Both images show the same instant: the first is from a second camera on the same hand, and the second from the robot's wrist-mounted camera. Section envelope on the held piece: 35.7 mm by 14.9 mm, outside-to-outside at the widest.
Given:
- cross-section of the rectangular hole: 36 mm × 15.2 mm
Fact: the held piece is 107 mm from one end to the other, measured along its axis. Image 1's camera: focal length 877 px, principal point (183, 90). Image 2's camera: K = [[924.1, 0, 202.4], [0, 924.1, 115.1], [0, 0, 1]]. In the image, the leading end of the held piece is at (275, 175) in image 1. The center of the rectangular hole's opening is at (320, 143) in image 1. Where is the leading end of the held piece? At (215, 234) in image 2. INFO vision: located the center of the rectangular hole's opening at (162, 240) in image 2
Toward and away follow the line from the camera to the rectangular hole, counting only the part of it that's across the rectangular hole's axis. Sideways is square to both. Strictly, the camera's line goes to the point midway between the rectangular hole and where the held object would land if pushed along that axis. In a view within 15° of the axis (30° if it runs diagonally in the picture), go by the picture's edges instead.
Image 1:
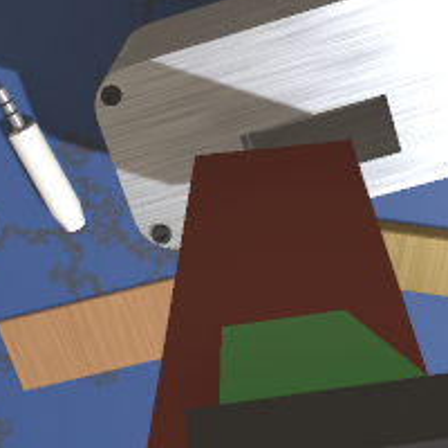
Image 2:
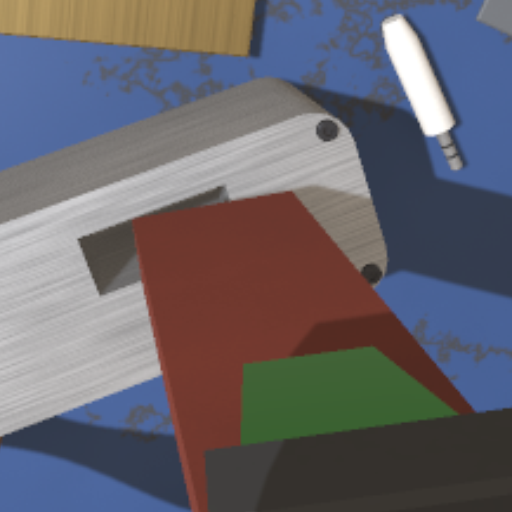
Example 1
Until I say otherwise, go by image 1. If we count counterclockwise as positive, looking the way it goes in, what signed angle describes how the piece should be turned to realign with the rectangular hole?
10.8°
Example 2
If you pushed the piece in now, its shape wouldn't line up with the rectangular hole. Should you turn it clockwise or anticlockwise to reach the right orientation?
Turn it anticlockwise.
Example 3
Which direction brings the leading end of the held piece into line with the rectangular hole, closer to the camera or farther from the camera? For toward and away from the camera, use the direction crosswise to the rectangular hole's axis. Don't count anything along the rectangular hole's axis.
Closer
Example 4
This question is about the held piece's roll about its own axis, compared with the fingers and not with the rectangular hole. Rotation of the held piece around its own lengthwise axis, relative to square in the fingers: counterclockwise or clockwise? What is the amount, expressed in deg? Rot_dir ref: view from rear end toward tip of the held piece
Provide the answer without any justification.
Clockwise, 0.1 degrees
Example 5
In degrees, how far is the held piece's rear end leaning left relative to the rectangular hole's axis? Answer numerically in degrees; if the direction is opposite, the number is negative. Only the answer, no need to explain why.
0.0
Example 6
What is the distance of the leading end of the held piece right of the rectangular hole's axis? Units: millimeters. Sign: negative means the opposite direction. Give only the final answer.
-12
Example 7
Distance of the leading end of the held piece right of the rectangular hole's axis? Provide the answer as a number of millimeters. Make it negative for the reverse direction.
-12
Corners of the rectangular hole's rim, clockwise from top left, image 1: (239, 135), (385, 93), (402, 151), (258, 191)
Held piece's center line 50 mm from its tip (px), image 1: (283, 282)
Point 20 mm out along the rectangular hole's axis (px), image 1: (327, 175)
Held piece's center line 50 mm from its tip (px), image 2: (263, 333)
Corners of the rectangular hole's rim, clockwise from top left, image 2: (77, 238), (224, 184), (244, 242), (99, 296)
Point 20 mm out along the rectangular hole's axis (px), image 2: (172, 273)
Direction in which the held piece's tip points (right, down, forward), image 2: [-0.15, -0.21, 0.97]
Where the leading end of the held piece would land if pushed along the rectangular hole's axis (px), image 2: (208, 219)
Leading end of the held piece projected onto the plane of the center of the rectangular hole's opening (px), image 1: (274, 160)
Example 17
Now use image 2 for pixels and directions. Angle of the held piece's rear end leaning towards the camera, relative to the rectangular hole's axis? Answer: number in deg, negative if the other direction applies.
0.0
